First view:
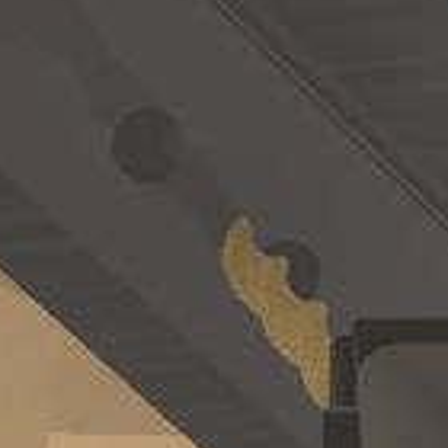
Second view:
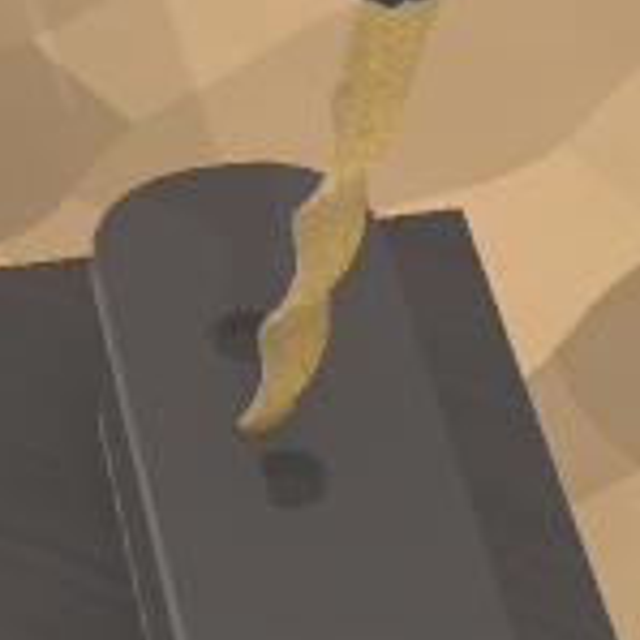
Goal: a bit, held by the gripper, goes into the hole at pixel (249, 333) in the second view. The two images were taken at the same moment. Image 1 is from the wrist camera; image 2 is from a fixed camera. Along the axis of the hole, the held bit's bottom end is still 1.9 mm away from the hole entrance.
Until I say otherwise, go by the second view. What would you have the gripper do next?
Swing the bit's rear end 11.2° left and 7.9° away from the camera, pivoting on its leading end. Shift the bit 1 mm left and 12 mm away from the camera. Then slide it straight in.
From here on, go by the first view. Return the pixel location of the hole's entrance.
(150, 146)
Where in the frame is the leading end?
(236, 244)
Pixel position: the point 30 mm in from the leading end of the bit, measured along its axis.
(316, 346)
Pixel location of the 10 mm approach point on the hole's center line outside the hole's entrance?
(143, 173)
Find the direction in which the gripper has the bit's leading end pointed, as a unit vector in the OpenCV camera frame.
[-0.23, -0.33, 0.91]
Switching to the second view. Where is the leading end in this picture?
(266, 414)
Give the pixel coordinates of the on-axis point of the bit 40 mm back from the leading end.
(373, 82)
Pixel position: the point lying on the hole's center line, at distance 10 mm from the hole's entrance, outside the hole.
(248, 245)
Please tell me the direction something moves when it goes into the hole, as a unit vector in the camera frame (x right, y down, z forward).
[0.07, 0.72, 0.69]
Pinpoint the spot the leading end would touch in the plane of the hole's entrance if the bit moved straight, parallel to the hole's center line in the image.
(266, 431)
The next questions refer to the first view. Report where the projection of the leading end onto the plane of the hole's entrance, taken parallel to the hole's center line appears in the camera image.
(237, 239)
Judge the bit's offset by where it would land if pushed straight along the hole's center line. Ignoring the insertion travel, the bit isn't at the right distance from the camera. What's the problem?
It's too far from the camera.
